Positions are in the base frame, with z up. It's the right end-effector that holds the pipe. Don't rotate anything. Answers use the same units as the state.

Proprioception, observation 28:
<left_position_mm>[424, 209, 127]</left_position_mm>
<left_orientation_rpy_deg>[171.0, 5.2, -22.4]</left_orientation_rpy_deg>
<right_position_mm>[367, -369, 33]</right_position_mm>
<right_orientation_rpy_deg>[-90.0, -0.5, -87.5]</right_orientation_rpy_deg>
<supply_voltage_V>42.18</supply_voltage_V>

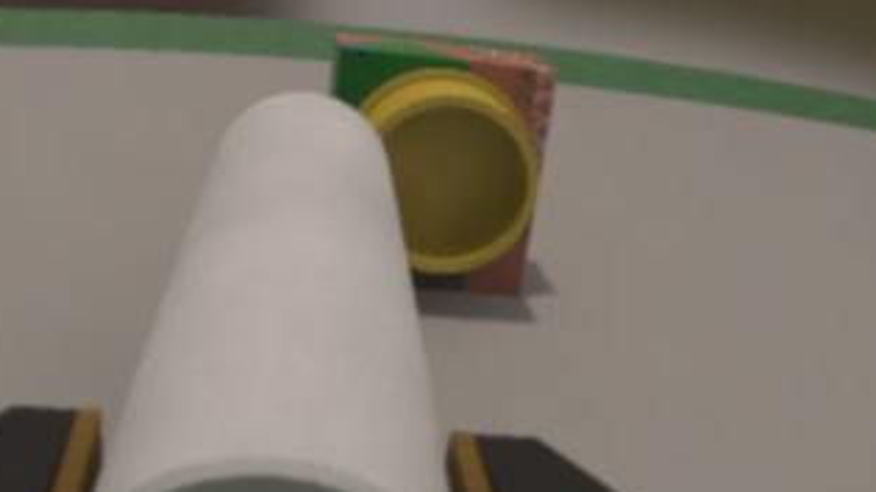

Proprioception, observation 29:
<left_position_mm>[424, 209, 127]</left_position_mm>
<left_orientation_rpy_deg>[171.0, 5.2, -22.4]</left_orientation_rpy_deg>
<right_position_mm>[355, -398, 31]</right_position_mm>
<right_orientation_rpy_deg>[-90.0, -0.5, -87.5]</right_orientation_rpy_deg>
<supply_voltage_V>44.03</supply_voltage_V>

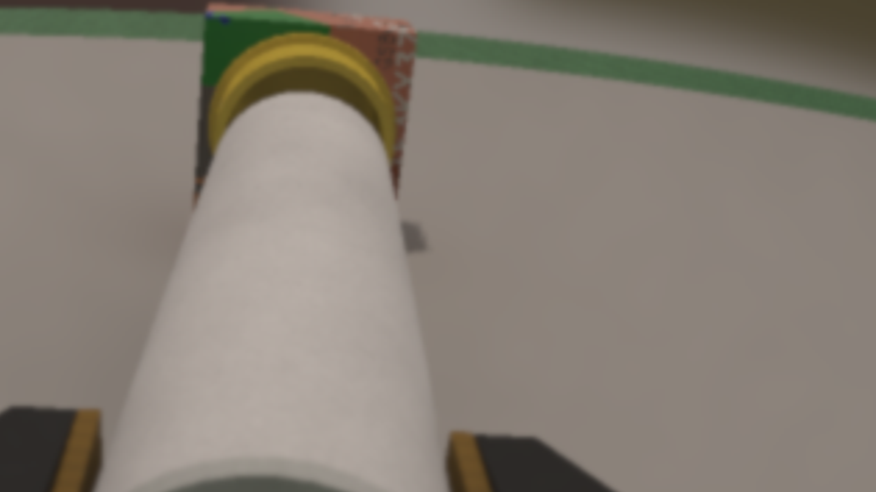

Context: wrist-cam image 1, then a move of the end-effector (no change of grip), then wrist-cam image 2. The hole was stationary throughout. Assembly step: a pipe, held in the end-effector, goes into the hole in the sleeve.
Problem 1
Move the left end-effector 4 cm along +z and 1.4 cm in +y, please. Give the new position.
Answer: [424, 223, 167]
